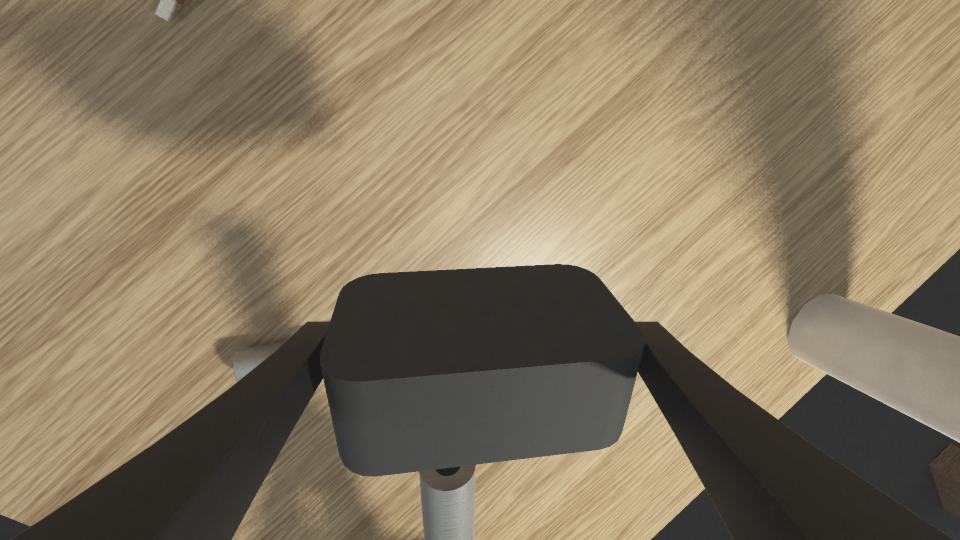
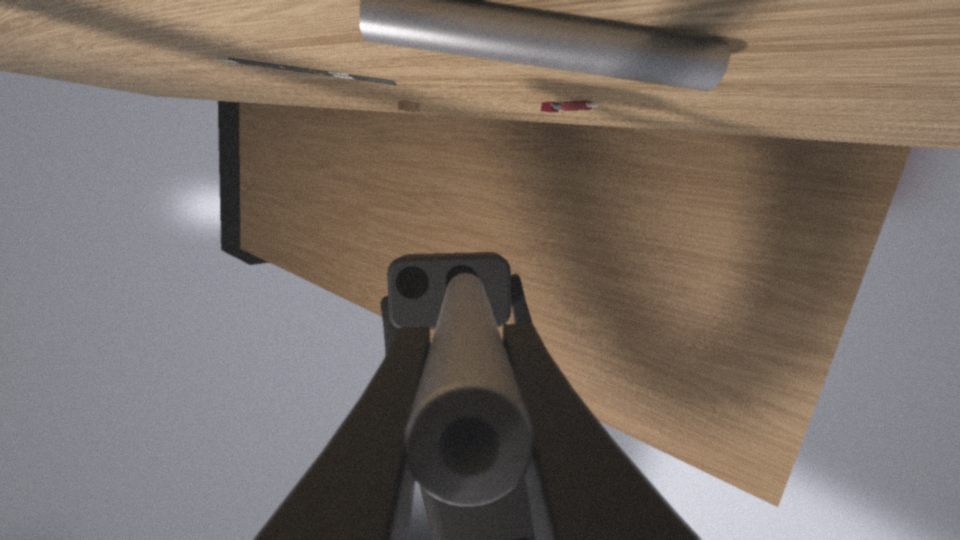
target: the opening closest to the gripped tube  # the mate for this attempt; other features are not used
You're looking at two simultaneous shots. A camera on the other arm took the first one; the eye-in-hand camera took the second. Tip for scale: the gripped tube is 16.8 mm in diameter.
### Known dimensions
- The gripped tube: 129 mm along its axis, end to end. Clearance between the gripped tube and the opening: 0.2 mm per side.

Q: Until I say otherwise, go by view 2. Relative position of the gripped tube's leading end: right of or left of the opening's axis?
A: Right
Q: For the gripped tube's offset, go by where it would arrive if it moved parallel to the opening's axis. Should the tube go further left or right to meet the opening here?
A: left
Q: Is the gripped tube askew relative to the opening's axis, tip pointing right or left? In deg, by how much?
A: 0.0 degrees
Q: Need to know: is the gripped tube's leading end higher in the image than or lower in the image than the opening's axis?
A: Lower
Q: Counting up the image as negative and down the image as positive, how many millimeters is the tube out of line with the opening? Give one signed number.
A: +0.9 mm
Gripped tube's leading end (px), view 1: [447, 463]
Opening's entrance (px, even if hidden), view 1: [451, 385]
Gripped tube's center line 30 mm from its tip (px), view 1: [449, 524]
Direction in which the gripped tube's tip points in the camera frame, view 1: [0.02, -0.89, -0.45]
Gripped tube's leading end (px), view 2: [465, 291]
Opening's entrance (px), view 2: [461, 281]
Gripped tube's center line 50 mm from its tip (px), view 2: [466, 315]
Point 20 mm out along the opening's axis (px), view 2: [461, 286]
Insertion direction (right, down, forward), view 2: [-0.05, -0.07, 1.00]
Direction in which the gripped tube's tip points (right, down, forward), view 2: [-0.05, -0.07, 1.00]
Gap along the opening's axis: 2.95 cm
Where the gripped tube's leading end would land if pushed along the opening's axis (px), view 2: [465, 283]
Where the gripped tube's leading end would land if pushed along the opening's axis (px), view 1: [445, 388]
